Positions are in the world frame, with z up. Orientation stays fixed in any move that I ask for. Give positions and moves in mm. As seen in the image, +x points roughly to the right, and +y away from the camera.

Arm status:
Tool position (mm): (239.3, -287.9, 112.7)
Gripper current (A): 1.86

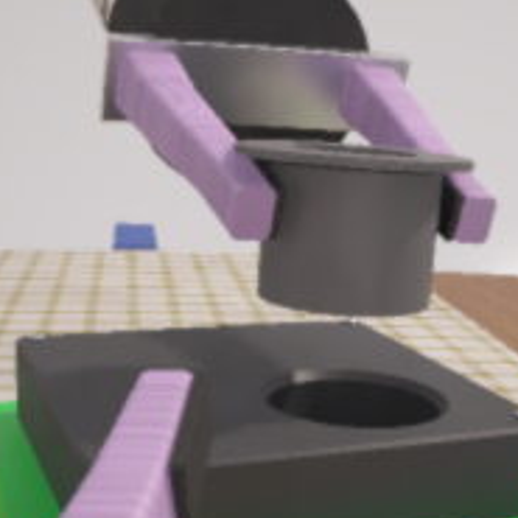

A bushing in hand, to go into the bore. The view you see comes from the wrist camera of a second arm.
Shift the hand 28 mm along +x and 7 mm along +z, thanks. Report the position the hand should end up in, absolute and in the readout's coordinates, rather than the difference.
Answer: (267.3, -287.9, 119.7)
